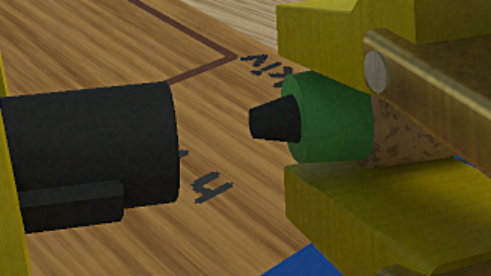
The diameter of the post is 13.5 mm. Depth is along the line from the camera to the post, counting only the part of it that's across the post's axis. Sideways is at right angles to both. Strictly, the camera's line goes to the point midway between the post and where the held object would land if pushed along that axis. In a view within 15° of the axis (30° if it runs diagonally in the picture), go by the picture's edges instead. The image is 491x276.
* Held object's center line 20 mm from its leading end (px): (26, 156)
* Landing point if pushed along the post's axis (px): (245, 130)
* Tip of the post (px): (252, 123)
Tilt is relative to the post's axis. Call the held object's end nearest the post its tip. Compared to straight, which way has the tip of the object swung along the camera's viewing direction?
Toward the camera
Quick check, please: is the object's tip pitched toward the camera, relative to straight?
Yes
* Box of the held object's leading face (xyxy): [163, 81, 180, 202]
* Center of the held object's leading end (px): (171, 140)
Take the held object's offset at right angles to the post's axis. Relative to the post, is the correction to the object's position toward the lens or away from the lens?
Toward the lens
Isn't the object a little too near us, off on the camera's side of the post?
No
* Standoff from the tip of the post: 11 mm
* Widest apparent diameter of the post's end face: 30 px
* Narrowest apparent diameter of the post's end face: 7 px
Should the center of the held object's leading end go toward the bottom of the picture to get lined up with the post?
No
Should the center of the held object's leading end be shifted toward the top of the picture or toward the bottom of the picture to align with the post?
Up
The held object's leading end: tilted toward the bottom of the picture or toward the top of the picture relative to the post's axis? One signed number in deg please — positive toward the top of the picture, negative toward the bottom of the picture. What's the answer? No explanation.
-0.8
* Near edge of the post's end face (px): (255, 123)
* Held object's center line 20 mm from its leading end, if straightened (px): (26, 158)
